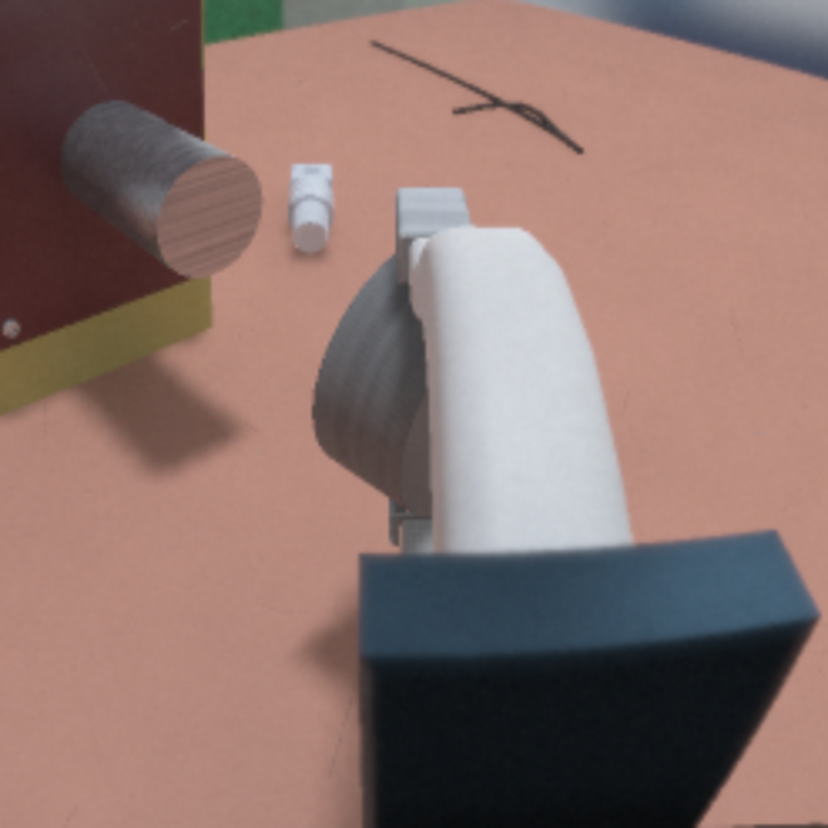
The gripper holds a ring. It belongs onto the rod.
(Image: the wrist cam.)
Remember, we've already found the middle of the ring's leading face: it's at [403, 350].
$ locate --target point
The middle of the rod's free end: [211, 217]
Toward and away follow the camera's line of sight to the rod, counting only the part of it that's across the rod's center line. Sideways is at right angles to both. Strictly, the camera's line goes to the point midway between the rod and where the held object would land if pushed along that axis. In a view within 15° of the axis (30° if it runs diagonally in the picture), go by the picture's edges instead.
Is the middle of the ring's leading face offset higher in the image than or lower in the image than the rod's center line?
Lower

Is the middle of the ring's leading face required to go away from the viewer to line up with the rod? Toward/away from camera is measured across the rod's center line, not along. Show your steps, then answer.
Leading end at [403, 350], rod at [211, 217]
Gap along the axis ≈ 51.9 mm
Pushed straight on, it lands at [212, 235]
Its miss has a component of 9.4 px away from the viewer
Scale that way ≈ 3.73 px/mm
Offset = 9.4 / 3.73 = 2.5 mm
Answer: No

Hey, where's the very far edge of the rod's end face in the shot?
[250, 242]

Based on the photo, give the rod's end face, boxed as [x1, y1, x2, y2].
[157, 155, 262, 277]

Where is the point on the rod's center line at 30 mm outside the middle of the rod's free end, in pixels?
[312, 277]
